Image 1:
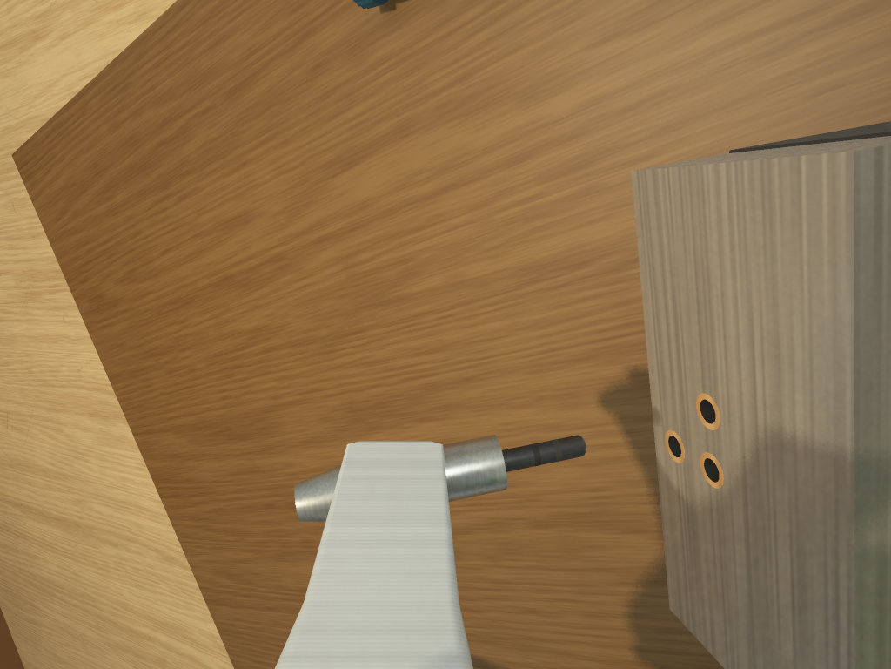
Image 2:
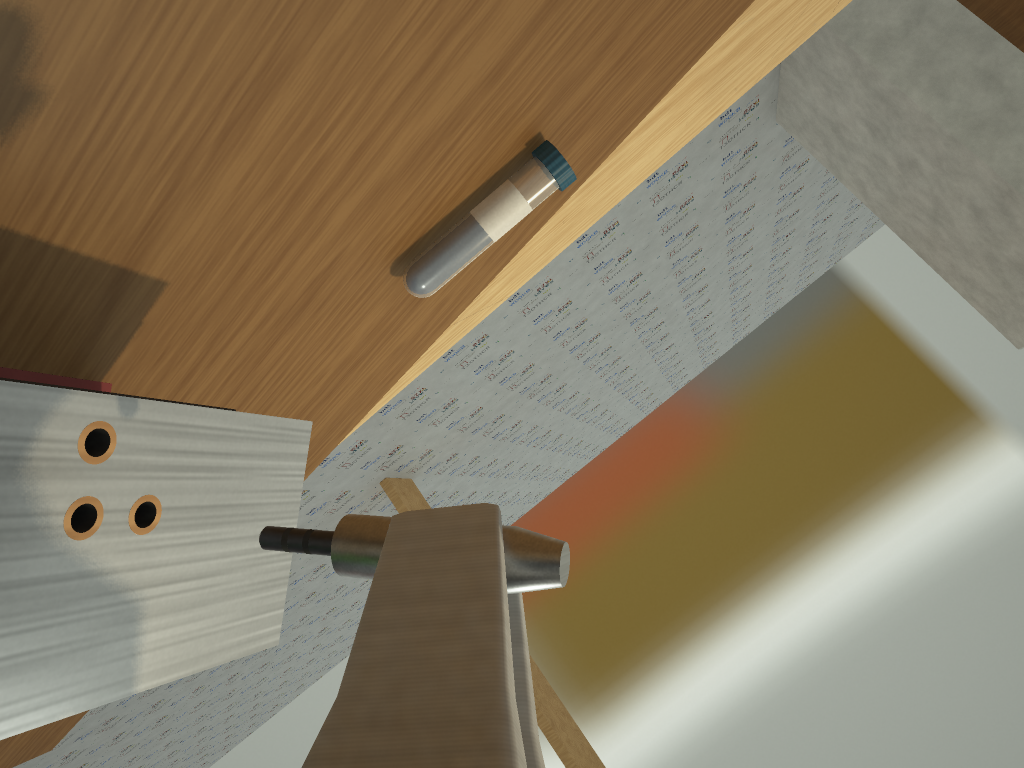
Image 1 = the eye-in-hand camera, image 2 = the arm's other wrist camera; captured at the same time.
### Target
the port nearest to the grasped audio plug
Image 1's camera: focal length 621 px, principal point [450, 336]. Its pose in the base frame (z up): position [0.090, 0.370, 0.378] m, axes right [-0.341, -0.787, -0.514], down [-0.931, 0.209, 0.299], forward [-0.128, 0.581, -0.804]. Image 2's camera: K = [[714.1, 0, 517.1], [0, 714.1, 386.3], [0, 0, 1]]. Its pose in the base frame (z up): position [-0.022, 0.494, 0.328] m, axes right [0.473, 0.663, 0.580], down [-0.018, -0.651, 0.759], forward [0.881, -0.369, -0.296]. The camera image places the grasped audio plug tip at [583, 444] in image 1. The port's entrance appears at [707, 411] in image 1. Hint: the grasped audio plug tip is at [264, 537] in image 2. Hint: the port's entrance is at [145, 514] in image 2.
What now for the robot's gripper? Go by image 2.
Tilt the grasped audio plug's tail end 5° down in the image, pivoting on its leading end. Then slide it straight in.
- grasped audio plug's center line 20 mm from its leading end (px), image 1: [462, 469]
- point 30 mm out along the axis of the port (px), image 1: [542, 456]
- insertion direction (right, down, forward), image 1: [0.96, -0.21, 0.19]
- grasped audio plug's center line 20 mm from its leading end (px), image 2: [385, 548]
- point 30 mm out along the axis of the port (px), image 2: [304, 545]
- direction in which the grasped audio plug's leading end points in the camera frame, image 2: [-0.95, -0.01, 0.30]
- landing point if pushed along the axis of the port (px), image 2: [145, 514]
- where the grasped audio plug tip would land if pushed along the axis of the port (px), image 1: [707, 411]
